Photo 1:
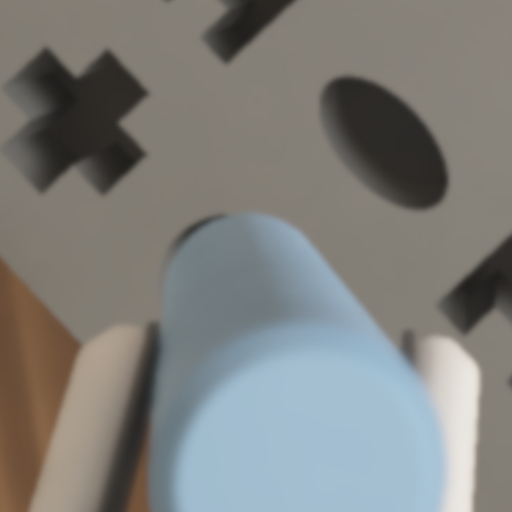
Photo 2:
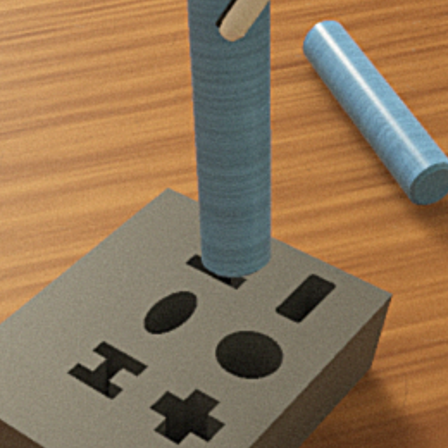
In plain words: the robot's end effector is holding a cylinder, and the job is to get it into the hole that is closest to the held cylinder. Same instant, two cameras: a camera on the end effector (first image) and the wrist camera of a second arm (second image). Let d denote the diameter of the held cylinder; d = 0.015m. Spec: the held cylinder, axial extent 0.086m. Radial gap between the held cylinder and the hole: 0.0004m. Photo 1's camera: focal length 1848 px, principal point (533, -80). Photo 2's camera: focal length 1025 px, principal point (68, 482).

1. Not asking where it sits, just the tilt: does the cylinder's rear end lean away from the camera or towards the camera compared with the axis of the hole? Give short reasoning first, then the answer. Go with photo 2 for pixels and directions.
If it were straight, the cylinder would be seen about 50° from end-on
It's seen about 59° from end-on
Its rear end leans 59 - 50 = 9° away from the camera, so its tip points towards the camera
Answer: away

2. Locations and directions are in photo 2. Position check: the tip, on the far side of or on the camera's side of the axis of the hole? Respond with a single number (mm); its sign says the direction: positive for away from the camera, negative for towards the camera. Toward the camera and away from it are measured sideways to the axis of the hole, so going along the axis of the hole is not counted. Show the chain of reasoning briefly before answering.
Photo 2: tip at (236, 262), hole at (249, 354)
Photo 1: tip at (245, 292), hole at (229, 287)
Let g be the gap along the axis, d the offset away from photo 2's camera, and s the offset to the right in photo 2
s ≈ -5.7 mm
In photo 2 it looks 19.4 mm out along the axis: 0.71 g + 0.71 d + 0.01 s = 19.4
In photo 1 it looks 1.5 mm across the axis (right is positive): 0.94 d + 0.35 s = 1.5
Solving: g = 23.7 mm, d = 3.7 mm
Answer: 3.7

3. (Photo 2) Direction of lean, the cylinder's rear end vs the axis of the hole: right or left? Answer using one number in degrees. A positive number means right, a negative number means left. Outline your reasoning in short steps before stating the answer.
Tip at (236, 262)
30 mm back along its center line: (232, 130)
If it were straight, that would be at (252, 142)
The difference has a component of 21.9 px left
At about 5.13 px/mm, that's 21.9 / 5.13 = 4.3 mm
Its rear end leans asin(4.3 / 30) = 8° that way, so its tip points right
Answer: -8
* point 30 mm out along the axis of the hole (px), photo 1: (176, 352)
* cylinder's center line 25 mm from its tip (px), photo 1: (255, 325)
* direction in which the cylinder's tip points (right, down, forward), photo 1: [-0.19, 0.09, 0.98]
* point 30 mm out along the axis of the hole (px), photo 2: (265, 253)
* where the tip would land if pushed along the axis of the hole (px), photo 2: (226, 340)
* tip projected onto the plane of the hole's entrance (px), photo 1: (278, 247)
